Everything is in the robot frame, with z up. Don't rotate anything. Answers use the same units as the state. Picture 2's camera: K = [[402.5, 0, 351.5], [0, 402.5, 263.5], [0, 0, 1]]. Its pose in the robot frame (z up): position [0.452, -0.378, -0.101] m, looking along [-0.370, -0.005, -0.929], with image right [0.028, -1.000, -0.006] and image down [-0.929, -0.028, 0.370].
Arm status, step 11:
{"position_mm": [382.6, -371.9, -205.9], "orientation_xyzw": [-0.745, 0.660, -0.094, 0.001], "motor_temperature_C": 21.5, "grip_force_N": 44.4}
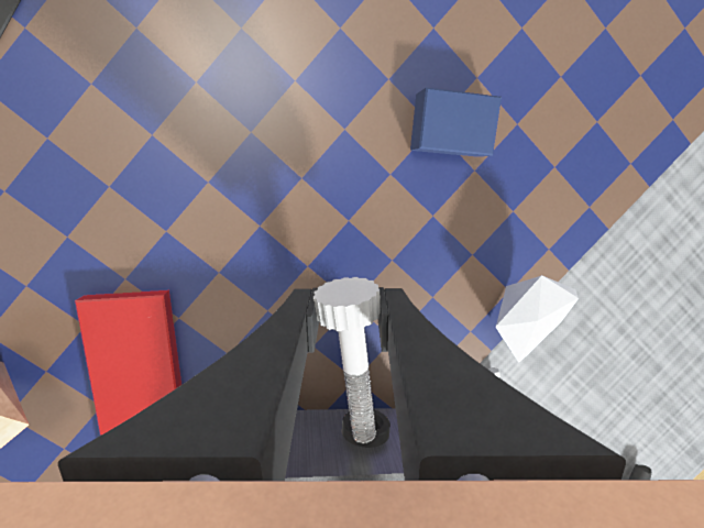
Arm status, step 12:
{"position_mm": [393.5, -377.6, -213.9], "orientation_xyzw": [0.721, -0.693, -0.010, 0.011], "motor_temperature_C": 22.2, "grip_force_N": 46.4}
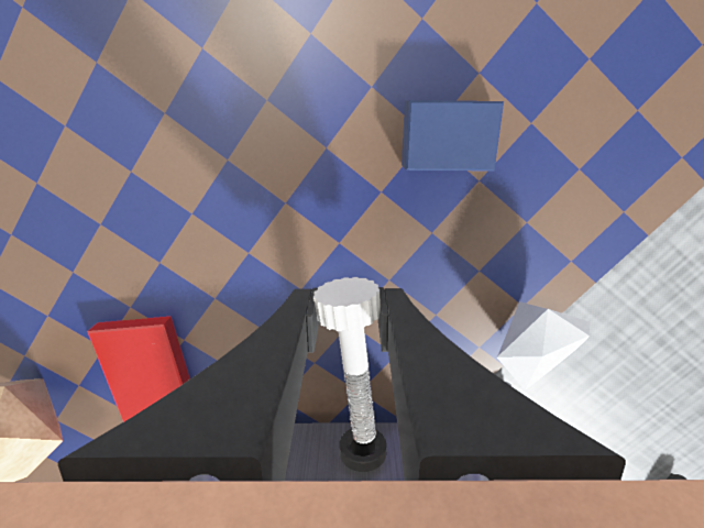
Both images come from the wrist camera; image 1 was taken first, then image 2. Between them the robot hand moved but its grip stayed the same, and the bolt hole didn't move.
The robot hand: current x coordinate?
393.5
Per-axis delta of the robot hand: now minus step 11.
[10.9, -5.7, -8.0]
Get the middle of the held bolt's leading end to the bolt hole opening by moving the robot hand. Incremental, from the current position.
[-11.7, -0.1, -7.8]
